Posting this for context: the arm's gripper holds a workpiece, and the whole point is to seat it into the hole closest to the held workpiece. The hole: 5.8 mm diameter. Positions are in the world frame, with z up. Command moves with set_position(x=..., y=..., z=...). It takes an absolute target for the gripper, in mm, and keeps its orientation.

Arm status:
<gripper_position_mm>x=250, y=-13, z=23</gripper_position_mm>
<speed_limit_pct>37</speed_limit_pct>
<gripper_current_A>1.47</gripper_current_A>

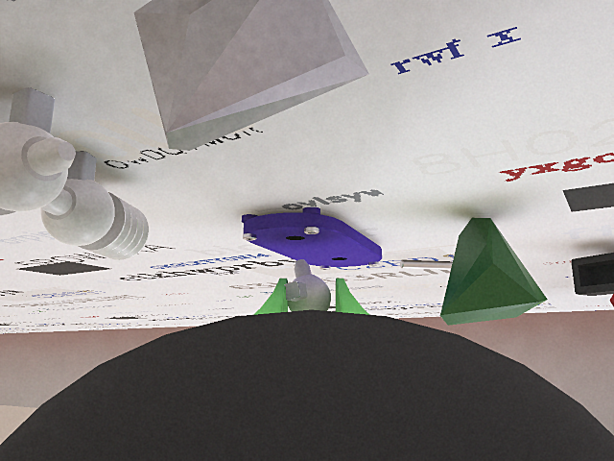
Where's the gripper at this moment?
x=250, y=-13, z=23
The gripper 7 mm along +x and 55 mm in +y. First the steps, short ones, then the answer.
Now at x=250, y=-13, z=23
Move by x=7, y=55, z=0
x: 250 + 7 = 257
y: -13 + 55 = 42
z: 23 + 0 = 23
Answer: set_position(x=257, y=42, z=23)
